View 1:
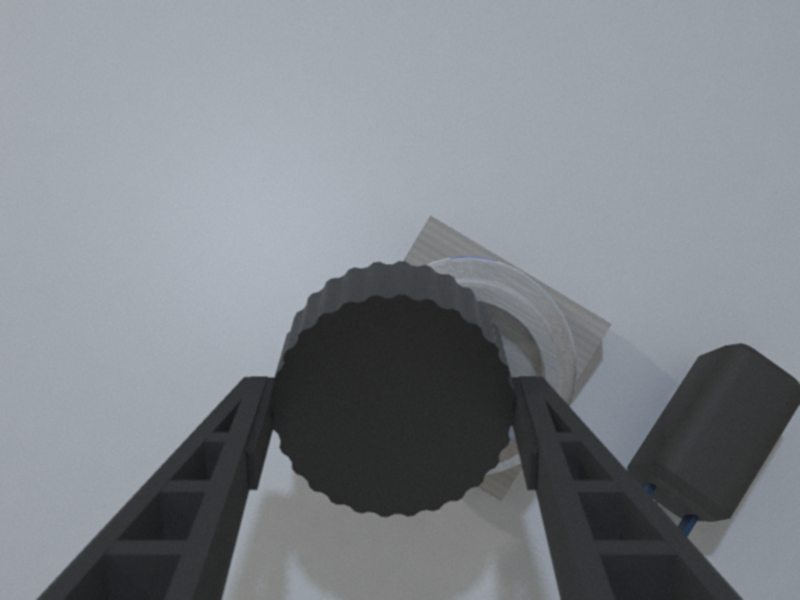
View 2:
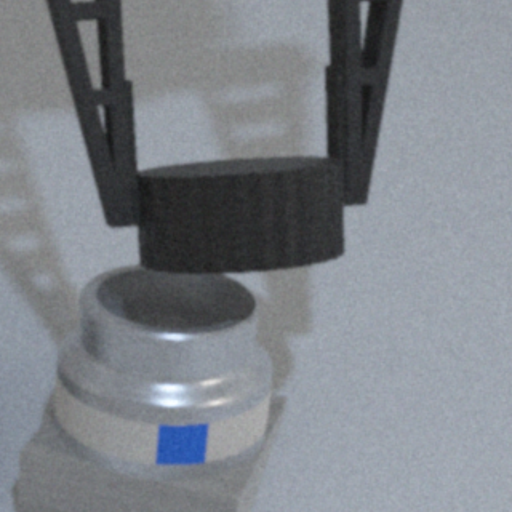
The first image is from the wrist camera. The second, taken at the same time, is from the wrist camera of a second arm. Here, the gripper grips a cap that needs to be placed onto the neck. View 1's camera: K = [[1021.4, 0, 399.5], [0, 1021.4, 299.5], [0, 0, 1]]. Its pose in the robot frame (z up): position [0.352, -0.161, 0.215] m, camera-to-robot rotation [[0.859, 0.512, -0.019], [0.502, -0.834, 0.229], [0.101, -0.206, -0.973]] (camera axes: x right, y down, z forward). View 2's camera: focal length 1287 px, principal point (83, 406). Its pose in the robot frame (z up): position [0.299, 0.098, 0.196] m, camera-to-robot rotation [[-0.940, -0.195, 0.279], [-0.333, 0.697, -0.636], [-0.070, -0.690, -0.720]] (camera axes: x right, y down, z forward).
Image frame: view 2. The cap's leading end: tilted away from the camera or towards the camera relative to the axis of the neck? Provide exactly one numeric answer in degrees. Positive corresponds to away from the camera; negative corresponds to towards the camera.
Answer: -14
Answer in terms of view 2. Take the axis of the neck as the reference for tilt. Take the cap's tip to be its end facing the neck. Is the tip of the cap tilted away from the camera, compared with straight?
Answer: No
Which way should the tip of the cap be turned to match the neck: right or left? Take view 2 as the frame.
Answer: Left
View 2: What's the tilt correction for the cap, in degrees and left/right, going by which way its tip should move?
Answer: 8° left
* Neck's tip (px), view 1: (466, 378)
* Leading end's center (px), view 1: (393, 367)
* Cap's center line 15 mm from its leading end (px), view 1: (393, 397)
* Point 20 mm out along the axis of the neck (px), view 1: (466, 392)
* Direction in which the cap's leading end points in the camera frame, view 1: [0.00, -0.33, 0.94]
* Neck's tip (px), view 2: (169, 296)
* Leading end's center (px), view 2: (240, 257)
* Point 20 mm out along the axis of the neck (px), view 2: (175, 215)
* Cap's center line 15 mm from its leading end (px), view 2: (238, 191)
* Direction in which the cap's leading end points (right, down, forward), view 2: [0.07, 0.97, 0.25]
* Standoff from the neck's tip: 10.7 mm
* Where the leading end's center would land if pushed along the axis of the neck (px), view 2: (236, 300)
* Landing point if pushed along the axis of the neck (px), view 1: (397, 360)
